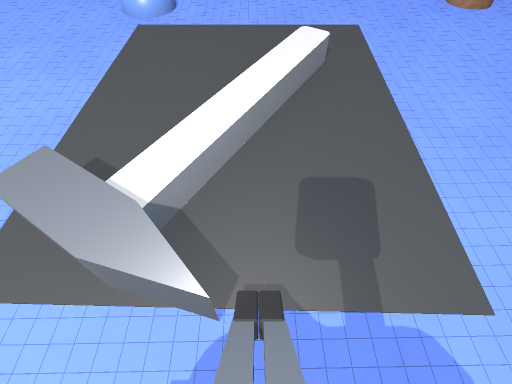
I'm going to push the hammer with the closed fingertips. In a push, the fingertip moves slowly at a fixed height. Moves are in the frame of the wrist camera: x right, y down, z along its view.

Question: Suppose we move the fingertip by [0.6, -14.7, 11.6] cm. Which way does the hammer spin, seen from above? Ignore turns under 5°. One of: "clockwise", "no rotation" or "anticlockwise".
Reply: anticlockwise

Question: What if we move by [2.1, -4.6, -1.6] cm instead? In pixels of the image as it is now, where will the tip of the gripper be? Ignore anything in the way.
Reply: [314, 192]

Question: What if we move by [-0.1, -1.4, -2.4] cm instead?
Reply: [255, 285]

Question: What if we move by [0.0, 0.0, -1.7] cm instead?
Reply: [259, 316]
